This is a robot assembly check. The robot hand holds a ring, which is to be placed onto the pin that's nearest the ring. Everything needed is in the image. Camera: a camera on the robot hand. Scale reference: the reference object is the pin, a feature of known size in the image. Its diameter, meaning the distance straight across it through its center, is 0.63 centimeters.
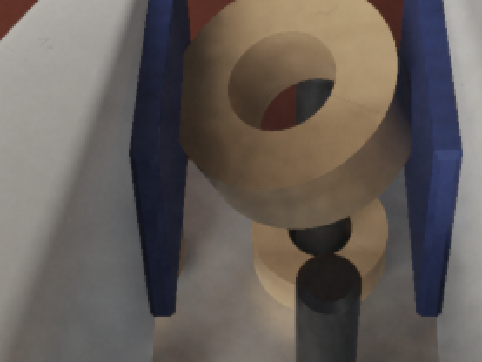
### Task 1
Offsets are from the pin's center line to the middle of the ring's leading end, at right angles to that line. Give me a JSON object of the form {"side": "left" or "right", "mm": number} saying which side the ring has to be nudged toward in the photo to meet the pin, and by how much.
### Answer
{"side": "right", "mm": 2.0}
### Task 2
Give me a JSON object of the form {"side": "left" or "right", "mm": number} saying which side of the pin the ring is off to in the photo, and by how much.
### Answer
{"side": "left", "mm": 2.0}
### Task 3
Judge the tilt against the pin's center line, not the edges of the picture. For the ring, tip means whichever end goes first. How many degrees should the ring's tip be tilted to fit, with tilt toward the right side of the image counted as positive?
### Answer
-17°
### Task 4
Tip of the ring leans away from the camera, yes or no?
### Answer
Yes
